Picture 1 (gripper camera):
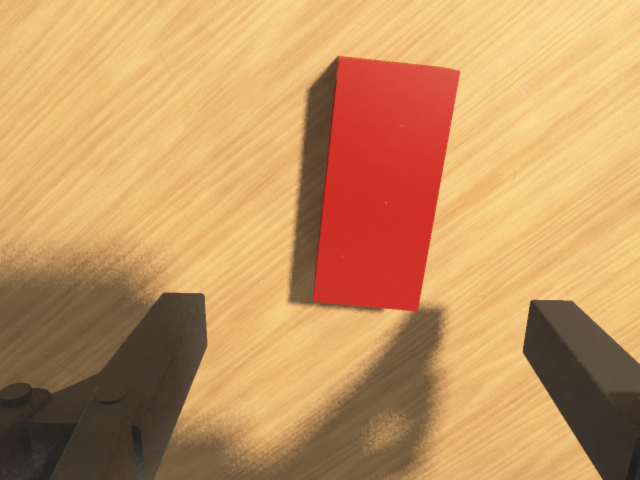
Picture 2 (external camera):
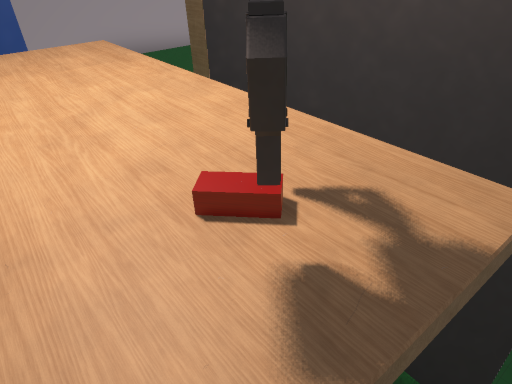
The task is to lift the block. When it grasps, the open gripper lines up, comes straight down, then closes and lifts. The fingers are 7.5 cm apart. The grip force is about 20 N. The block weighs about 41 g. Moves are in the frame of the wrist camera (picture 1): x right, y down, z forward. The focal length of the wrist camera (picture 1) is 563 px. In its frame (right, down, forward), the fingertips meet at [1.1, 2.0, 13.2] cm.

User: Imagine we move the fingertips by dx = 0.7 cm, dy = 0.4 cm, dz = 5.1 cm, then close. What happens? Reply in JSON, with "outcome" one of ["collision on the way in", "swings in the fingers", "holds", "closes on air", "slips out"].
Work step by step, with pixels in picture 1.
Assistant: Open fingertips: [260, 309] and [492, 313]
Their height above the table: 0.5 cm
Way in: clear.
Between the pads: nothing. They close 0.2 cm to the side of it.
Answer: {"outcome": "closes on air"}
